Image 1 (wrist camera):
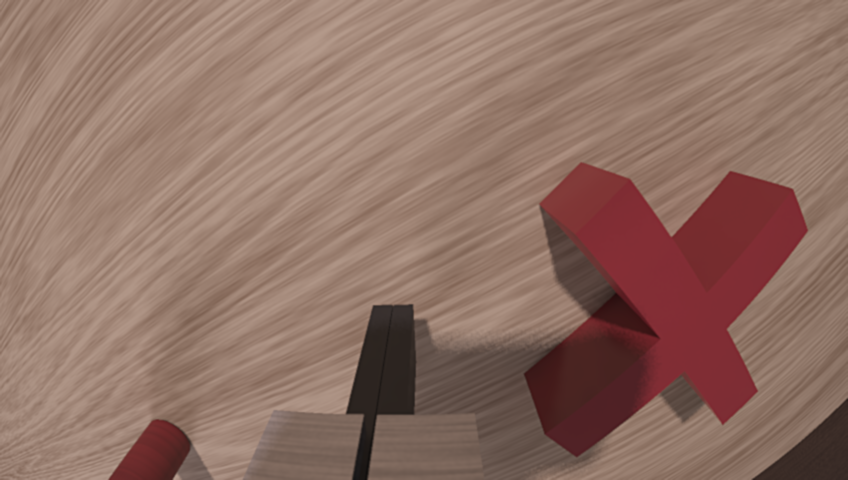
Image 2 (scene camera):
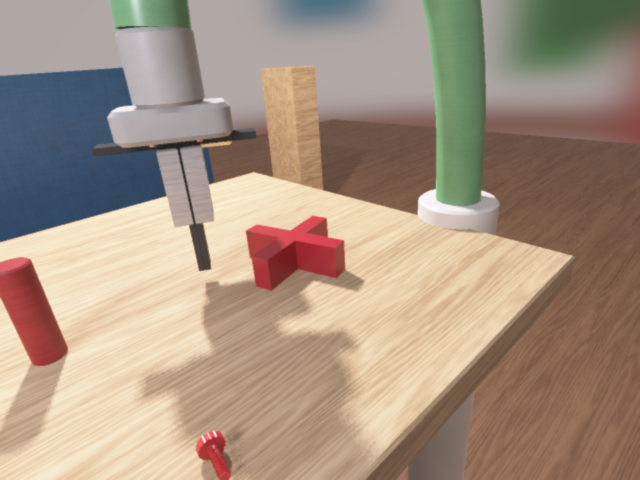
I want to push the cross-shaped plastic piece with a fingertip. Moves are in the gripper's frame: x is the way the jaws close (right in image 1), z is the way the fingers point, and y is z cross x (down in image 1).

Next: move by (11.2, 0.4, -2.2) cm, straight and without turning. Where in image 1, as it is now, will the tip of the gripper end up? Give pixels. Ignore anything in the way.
(767, 349)

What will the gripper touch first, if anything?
The cross-shaped plastic piece

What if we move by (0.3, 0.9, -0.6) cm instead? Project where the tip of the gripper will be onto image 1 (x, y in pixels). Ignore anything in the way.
(408, 371)
